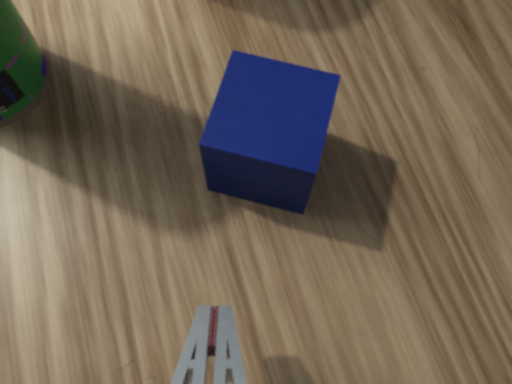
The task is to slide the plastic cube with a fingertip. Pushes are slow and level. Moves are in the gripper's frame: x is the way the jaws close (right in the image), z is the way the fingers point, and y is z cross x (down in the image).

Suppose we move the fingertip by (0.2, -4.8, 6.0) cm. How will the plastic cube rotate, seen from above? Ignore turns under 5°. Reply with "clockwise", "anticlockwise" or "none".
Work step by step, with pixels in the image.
The push goes from (215, 311) to (225, 111).
In the image, it goes mostly up.
The center of mass is at (269, 136). Projected to the push's height, it's at (270, 123).
The push's line passes left of the center of mass.
Pushing up, left of the center of mass, turns it clockwise.
Answer: clockwise

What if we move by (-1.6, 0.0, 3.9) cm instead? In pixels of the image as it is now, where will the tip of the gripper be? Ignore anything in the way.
(181, 243)

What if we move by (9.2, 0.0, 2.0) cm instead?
(462, 272)

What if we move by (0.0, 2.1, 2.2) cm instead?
(219, 312)
